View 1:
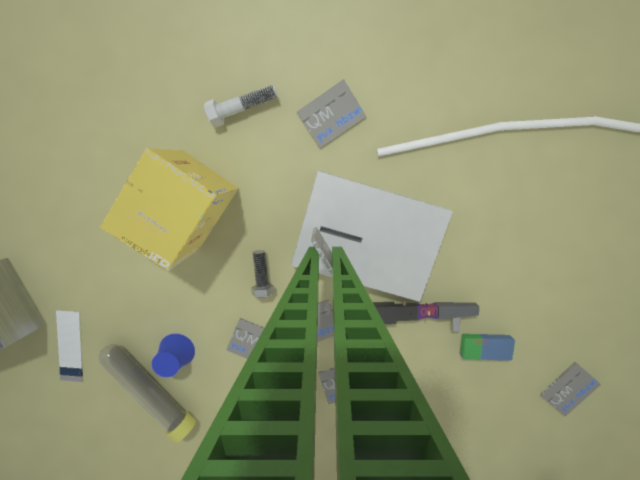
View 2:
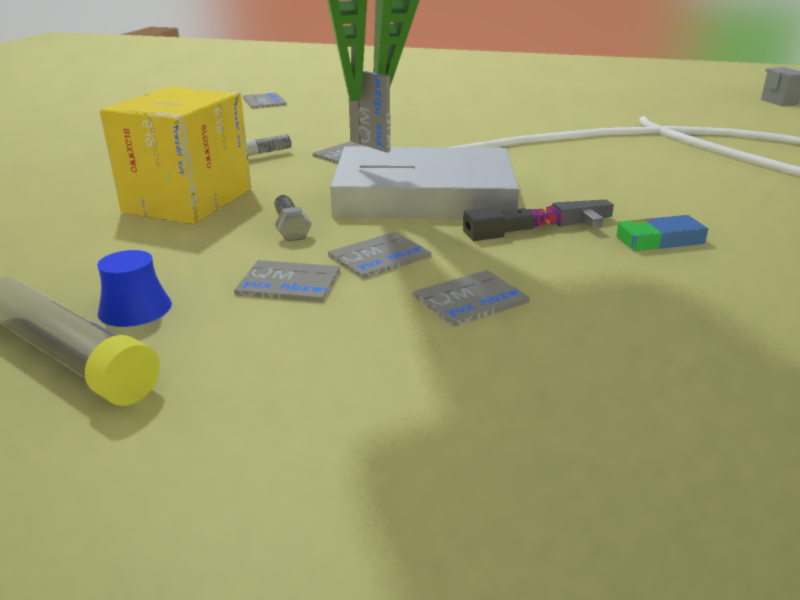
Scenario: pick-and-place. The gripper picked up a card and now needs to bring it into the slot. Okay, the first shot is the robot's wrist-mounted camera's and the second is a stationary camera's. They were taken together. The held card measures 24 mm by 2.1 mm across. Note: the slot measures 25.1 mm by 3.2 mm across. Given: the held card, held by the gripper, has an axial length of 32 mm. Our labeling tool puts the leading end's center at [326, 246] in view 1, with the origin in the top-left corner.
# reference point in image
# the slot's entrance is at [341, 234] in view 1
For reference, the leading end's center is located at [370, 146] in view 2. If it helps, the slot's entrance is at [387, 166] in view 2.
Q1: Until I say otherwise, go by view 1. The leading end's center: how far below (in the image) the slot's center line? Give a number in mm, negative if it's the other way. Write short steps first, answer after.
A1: Leading end at [326, 246], slot at [341, 234]
Gap along the axis ≈ 11.3 mm
Pushed straight in, it lands at [326, 241]
Its miss has a component of 7.1 px down in the image
Scale that way ≈ 1.7 px/mm
Offset = 7.1 / 1.7 = 4.2 mm
Answer: 4.2
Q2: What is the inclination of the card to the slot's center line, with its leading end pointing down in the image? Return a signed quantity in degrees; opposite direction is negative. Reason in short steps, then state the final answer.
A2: Leading end at [326, 246]
30 mm back along its center line: [326, 260]
If it were straight, that would be at [326, 260]
The difference has a component of 0.0 px down in the image
At about 2.08 px/mm, that's 0.0 / 2.08 = 0.0 mm
Its tail end leans asin(0.0 / 30) = 0° that way
Answer: 0
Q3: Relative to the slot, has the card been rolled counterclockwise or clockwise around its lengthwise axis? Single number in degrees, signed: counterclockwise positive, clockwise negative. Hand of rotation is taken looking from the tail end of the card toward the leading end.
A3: -43
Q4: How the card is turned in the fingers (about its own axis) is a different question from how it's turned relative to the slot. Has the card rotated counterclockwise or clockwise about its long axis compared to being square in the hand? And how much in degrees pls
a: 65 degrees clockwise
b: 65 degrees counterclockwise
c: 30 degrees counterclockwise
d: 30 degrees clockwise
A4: c
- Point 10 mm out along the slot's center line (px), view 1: [341, 238]
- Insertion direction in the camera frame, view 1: [0.00, -0.20, 0.98]
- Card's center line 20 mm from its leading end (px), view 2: [368, 100]
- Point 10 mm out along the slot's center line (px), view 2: [386, 145]
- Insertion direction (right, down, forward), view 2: [0.00, 0.87, 0.49]
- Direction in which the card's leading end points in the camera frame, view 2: [0.00, 0.87, 0.49]
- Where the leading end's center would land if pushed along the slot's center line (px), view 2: [370, 171]
